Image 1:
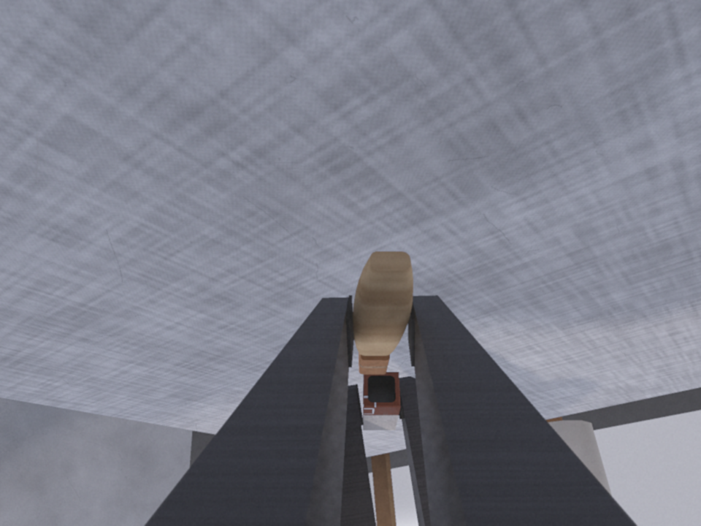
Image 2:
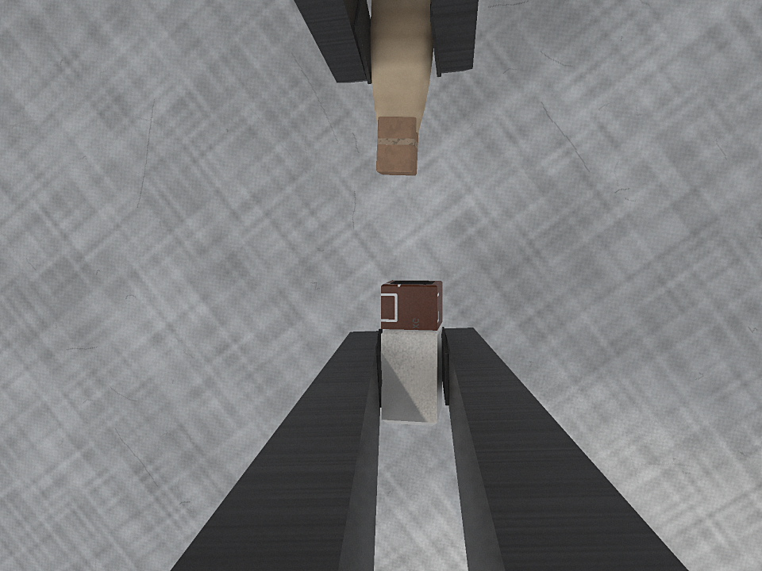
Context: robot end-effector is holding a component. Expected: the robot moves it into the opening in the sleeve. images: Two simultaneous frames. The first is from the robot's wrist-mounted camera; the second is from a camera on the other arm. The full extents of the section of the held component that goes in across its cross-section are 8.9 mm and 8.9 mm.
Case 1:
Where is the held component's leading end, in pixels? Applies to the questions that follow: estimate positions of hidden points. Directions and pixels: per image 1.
[372, 361]

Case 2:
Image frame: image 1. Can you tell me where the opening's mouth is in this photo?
[381, 388]

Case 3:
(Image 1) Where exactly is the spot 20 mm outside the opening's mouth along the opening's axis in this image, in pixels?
[383, 369]

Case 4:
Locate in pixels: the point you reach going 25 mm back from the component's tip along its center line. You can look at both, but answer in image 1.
[378, 329]

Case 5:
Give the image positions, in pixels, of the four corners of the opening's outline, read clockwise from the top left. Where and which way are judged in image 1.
[367, 375], [394, 375], [395, 402], [367, 402]

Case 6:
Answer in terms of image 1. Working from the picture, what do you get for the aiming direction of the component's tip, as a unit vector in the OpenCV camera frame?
[-0.03, 0.53, 0.85]

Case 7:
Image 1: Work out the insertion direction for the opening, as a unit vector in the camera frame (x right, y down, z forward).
[0.01, 0.53, 0.85]

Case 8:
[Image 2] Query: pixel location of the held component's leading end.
[396, 173]

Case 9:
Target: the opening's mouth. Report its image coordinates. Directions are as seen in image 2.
[412, 282]

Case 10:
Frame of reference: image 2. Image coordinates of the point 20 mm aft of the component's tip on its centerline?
[400, 88]

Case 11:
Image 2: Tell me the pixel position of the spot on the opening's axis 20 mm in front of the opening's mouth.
[412, 199]

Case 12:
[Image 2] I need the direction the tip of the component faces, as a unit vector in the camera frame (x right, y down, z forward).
[-0.04, 0.99, 0.10]

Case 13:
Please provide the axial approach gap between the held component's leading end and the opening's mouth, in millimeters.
26.2

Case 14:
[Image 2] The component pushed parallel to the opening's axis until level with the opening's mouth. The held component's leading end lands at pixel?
[396, 282]

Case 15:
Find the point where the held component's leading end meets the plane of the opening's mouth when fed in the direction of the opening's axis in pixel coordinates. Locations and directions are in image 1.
[370, 388]

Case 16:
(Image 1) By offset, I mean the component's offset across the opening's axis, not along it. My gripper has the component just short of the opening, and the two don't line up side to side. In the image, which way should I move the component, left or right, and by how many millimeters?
Right, 3.9 mm

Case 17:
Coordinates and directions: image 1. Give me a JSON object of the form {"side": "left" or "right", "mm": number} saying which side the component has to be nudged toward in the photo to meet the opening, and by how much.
{"side": "right", "mm": 3.9}

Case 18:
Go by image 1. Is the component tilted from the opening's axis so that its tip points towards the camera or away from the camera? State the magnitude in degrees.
0°

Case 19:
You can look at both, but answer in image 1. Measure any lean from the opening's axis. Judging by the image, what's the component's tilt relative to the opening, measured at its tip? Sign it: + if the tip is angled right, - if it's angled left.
-3°

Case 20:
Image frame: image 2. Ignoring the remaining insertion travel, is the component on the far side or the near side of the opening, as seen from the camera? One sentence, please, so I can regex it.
It is on the far side.

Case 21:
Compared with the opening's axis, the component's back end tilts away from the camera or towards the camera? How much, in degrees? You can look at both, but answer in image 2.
0°
